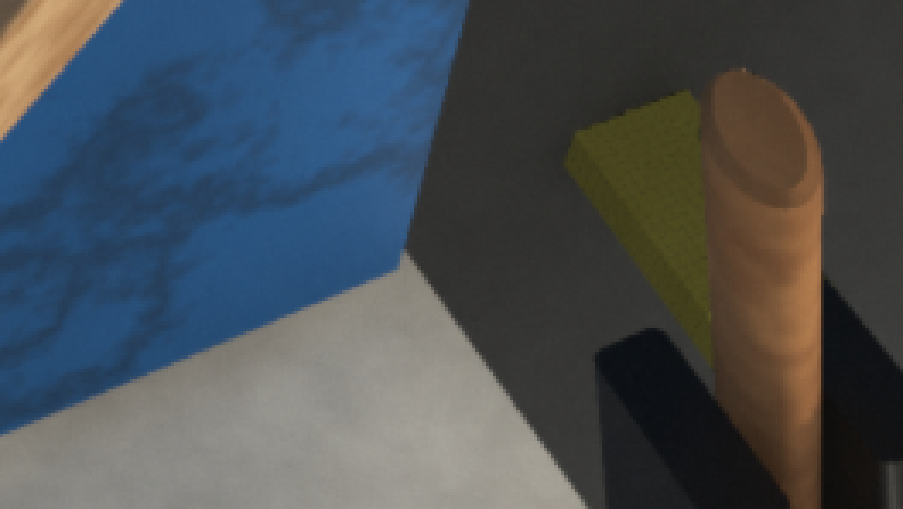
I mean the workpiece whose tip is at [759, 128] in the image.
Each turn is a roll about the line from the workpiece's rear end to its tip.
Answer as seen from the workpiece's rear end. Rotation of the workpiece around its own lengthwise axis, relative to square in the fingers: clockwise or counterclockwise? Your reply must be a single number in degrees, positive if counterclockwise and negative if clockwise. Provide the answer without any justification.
8

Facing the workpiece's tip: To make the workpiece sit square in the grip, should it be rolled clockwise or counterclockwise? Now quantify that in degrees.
Counterclockwise, 8°

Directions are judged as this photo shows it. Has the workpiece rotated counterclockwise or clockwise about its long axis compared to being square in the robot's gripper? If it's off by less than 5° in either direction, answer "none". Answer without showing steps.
Clockwise

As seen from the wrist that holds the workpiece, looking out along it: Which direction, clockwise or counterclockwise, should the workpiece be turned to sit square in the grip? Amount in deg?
Clockwise, 8°
